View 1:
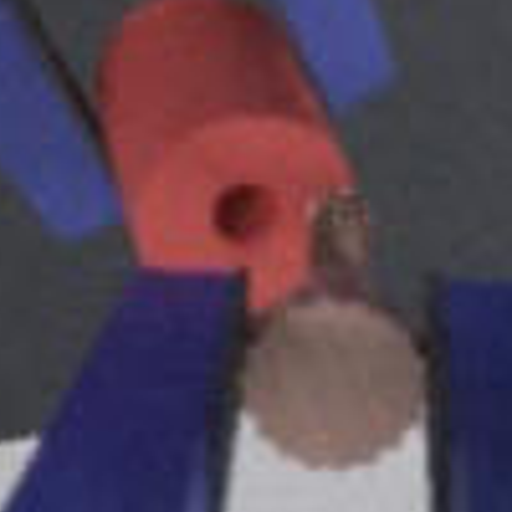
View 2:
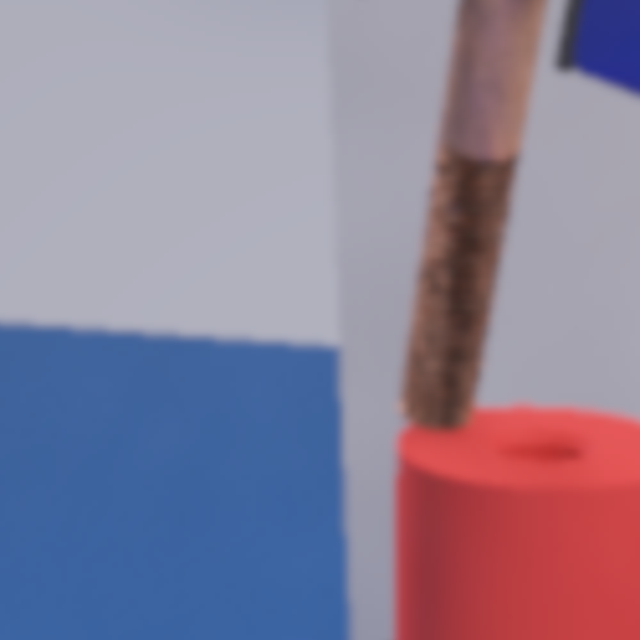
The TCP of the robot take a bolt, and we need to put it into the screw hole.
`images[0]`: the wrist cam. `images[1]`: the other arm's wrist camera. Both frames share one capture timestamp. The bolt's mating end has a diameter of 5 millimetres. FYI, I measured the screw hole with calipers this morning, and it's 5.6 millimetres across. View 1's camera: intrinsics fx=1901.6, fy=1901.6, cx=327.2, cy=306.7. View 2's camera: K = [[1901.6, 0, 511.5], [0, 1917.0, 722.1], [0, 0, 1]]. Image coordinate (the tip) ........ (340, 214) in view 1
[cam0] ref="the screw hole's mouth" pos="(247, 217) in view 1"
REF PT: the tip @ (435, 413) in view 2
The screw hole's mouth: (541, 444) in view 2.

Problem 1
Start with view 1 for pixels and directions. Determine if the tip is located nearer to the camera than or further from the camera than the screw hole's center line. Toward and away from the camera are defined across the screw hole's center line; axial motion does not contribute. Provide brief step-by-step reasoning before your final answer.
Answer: View 1: tip at (340, 214), screw hole at (247, 217)
View 2: tip at (435, 413), screw hole at (541, 444)
Let g be the gap along the axis, d the offset away from view 1's camera, and s the offset to the right in view 1
s ≈ 7.0 mm
In view 1 it looks 2.5 mm out along the axis: 0.53 g + 0.85 d - 0.04 s = 2.5
In view 2 it looks 1.7 mm out along the axis: 0.96 g + 0.27 d + 0.02 s = 1.7
Solving: g = 0.9 mm, d = 2.7 mm
Answer: Further
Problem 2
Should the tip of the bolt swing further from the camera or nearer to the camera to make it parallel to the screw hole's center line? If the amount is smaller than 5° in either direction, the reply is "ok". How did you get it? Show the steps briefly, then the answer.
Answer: If it were straight, the bolt would be seen about 33° from end-on
It's seen about 18° from end-on
Its tail end leans 33 - 18 = 15° nearer to the camera, so its tip points further from the camera
Answer: Nearer
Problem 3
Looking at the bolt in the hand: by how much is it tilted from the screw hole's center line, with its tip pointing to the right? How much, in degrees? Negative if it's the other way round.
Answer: 9
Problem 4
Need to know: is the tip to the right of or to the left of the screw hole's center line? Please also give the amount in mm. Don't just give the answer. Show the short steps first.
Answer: Tip at (340, 214), screw hole at (247, 217)
Gap along the axis ≈ 0.9 mm
Pushed straight in, it lands at (337, 209)
Its miss has a component of 86.8 px to the right
Scale that way ≈ 12.42 px/mm
Offset = 86.8 / 12.42 = 7.0 mm
Answer: Right, 7.0 mm
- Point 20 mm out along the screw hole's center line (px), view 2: (556, 103)
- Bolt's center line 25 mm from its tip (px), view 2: (499, 21)
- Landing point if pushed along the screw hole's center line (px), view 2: (435, 426)
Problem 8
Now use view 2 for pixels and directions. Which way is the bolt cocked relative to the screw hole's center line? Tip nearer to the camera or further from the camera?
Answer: Further
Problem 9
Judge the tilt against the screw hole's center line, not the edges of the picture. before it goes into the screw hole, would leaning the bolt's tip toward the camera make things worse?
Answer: no
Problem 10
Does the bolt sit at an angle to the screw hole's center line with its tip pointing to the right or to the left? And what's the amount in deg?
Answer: Left, 8°
